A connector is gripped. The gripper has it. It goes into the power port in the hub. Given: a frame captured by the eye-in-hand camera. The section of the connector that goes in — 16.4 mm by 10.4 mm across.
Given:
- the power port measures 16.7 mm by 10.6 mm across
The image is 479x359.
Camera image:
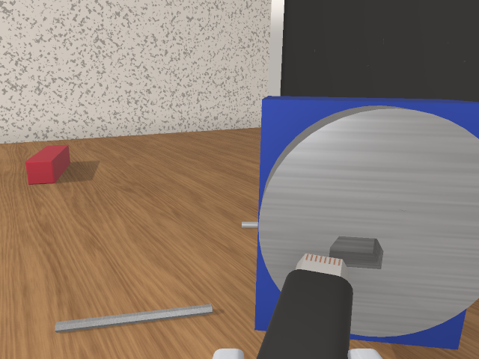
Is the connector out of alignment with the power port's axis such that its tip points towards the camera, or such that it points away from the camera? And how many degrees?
towards, 1 deg

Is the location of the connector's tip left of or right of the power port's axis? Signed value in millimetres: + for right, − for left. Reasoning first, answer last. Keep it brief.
Tip at (322, 269), power port at (356, 252)
Gap along the axis ≈ 2.3 mm
Pushed straight in, it lands at (322, 266)
Its miss has a component of 36.6 px left
Scale that way ≈ 3.14 px/mm
Offset = 36.6 / 3.14 = 11.7 mm
Answer: -11.7

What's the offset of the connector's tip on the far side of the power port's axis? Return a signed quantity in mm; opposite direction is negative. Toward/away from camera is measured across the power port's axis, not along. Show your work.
Tip at (322, 269), power port at (356, 252)
Gap along the axis ≈ 2.3 mm
Pushed straight in, it lands at (322, 266)
Its miss has a component of 4.9 px away from the camera
Scale that way ≈ 2.82 px/mm
Offset = 4.9 / 2.82 = 1.7 mm
Answer: +1.7

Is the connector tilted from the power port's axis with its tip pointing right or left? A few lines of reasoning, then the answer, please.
Tip at (322, 269)
30 mm back along its center line: (308, 338)
If it were straight, that would be at (336, 332)
The difference has a component of 29.0 px left
At about 4.12 px/mm, that's 29.0 / 4.12 = 7.0 mm
Its rear end leans asin(7.0 / 30) = 13° that way, so its tip points right
Answer: right
